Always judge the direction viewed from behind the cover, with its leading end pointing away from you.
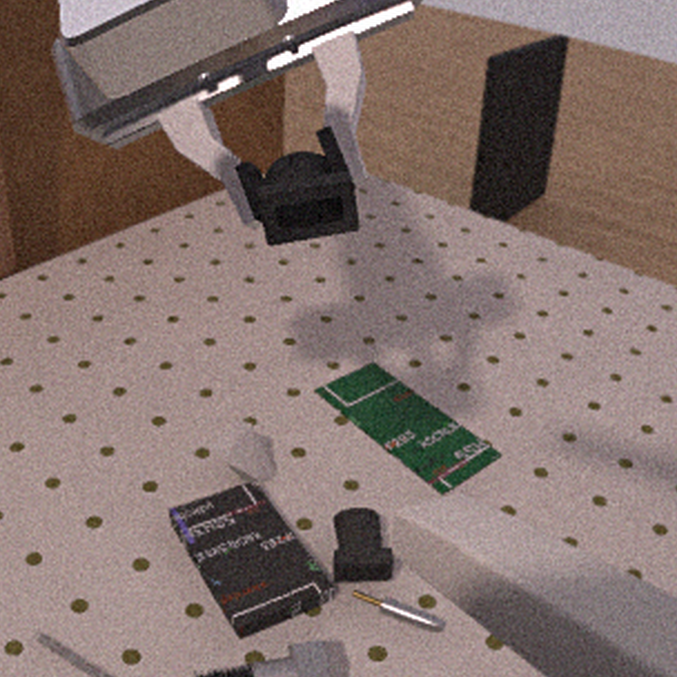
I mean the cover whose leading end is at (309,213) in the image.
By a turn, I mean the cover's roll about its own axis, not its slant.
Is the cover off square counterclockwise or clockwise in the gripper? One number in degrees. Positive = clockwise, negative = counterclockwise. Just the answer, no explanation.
-15

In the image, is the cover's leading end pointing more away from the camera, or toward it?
Toward

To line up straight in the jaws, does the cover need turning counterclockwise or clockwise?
Clockwise
